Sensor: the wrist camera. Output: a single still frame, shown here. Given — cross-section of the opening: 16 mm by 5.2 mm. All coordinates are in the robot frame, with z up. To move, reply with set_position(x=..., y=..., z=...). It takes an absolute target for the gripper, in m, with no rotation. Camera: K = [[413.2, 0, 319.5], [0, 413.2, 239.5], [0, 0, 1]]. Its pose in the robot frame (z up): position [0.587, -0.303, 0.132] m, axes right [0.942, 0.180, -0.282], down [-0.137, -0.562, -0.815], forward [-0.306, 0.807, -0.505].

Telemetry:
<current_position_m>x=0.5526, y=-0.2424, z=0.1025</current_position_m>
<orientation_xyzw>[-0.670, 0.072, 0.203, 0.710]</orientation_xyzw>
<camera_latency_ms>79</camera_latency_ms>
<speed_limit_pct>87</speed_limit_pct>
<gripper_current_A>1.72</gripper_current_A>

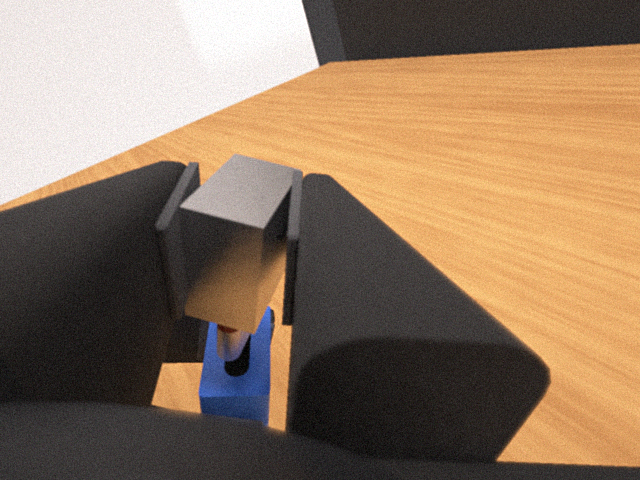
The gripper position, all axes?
x=0.5526, y=-0.2424, z=0.1025
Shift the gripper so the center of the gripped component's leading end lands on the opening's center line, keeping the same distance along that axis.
set_position(x=0.5516, y=-0.2401, z=0.1029)
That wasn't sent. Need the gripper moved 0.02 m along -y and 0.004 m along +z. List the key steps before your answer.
Now at x=0.5526, y=-0.2424, z=0.1025
Move by x=0.0000, y=-0.0200, z=0.0040
x: 0.5526 + 0.0000 = 0.5526
y: -0.2424 - 0.0200 = -0.2624
z: 0.1025 + 0.0040 = 0.1065
Answer: set_position(x=0.5526, y=-0.2624, z=0.1065)
